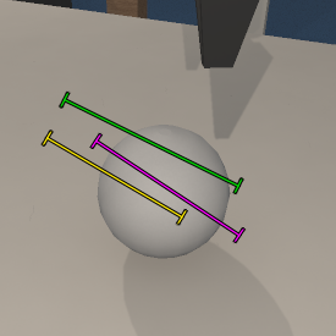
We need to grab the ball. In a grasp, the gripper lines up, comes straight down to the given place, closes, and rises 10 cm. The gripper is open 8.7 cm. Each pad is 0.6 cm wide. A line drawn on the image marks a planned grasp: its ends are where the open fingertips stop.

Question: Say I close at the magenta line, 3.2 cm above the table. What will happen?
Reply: It's held firmly, and lifts cleanly.
